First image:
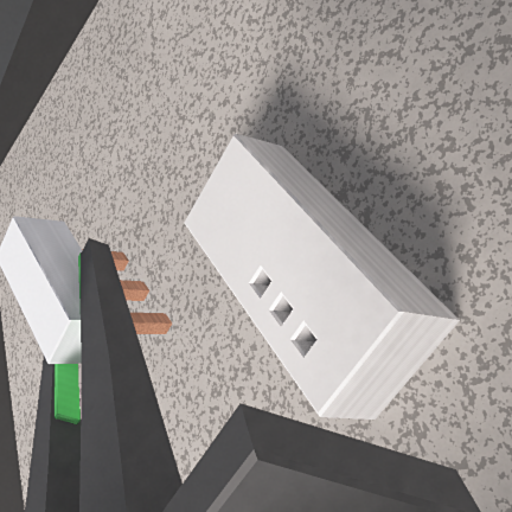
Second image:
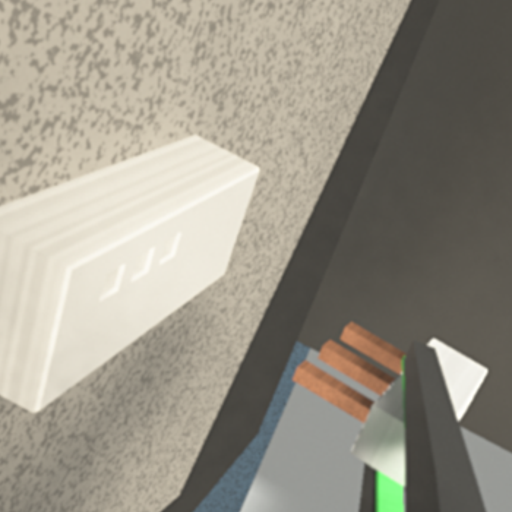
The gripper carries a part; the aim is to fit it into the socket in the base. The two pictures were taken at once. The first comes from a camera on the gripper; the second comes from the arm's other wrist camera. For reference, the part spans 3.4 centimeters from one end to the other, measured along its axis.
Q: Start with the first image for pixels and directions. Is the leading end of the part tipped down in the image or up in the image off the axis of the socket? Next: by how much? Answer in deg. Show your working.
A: Leading end at (143, 291)
30 mm back along its center line: (42, 286)
If it were straight, that would be at (38, 276)
The difference has a component of 8.5 px down in the image
At about 4.26 px/mm, that's 8.5 / 4.26 = 2.0 mm
Its back end leans asin(2.0 / 30) = 4° that way, so its leading end points up in the image
Answer: up, 4 degrees
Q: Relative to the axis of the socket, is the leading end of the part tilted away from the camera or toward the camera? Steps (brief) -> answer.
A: If it were straight, the part would be seen about 57° from end-on
It's seen about 52° from end-on
Its back end leans 57 - 52 = 5° toward the camera, so its leading end points away from the camera
Answer: away
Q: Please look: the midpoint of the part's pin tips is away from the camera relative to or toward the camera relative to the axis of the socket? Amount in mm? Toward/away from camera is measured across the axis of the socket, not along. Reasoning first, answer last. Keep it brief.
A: The first image: leading end at (143, 291), socket at (281, 309)
The second image: leading end at (323, 349), socket at (143, 264)
Let g be the gap along the axis, d the offset away from the first image's camera, and s the offset downward in the first image
s ≈ 0.2 mm
In the first image it looks 34.0 mm out along the axis: 0.72 g + 0.69 d = 34.0
In the second image it looks -2.0 mm across the axis (down is positive): -0.93 d - 0.36 s = -2.0
Solving: g = 45.2 mm, d = 2.1 mm
Answer: away, 2.1 mm
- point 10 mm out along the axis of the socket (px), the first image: (254, 305)
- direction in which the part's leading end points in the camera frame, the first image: [0.84, 0.09, 0.54]
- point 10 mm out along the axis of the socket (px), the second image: (181, 284)
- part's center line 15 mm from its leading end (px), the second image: (380, 383)
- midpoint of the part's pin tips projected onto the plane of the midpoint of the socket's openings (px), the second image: (148, 257)
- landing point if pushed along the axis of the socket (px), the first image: (275, 309)
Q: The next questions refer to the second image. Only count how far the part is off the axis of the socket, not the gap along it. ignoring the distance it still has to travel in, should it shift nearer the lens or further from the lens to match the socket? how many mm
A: nearer the lens, 0.6 mm
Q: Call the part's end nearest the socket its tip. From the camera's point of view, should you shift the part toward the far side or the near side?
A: The near side
